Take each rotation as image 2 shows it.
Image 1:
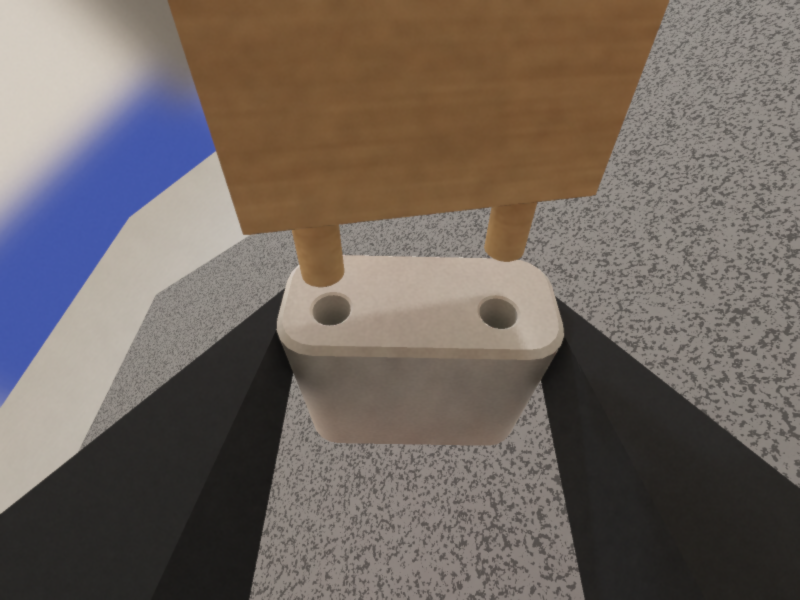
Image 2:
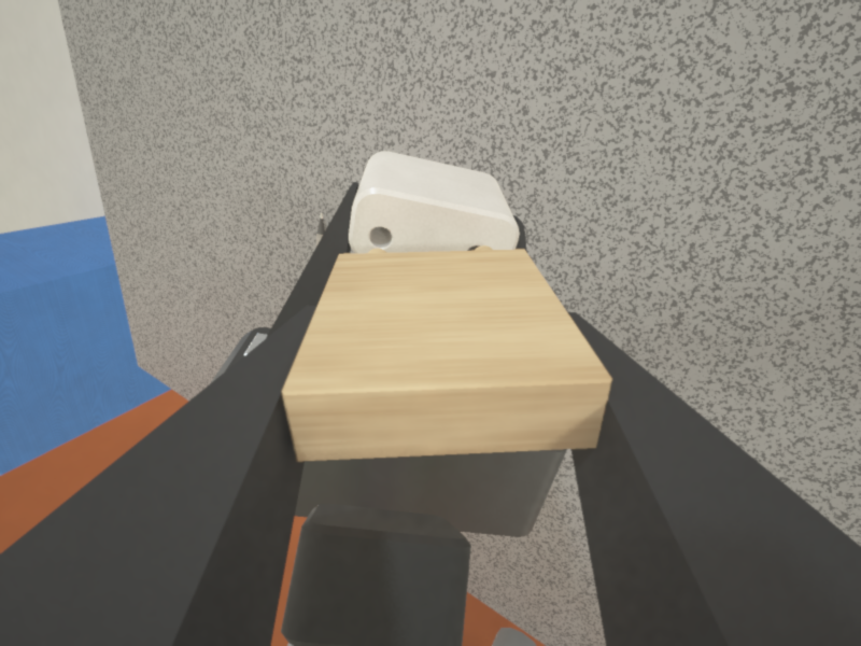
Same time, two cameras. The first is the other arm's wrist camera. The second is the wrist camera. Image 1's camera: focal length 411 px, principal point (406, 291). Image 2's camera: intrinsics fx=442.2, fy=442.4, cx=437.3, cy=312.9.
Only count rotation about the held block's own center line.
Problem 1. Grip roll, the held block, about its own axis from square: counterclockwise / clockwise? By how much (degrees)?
Counterclockwise, 2°
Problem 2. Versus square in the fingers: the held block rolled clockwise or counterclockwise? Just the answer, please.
Counterclockwise
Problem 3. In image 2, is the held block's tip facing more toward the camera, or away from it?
Away
